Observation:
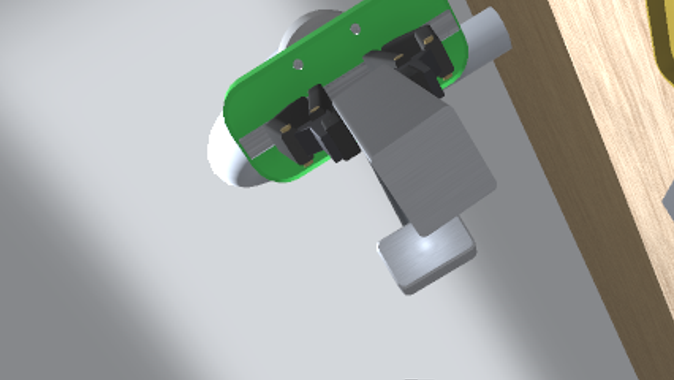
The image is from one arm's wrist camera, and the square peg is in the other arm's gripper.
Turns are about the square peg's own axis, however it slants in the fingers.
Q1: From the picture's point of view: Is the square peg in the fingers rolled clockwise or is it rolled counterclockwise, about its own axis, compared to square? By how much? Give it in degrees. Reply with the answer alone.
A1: Counterclockwise, 3°
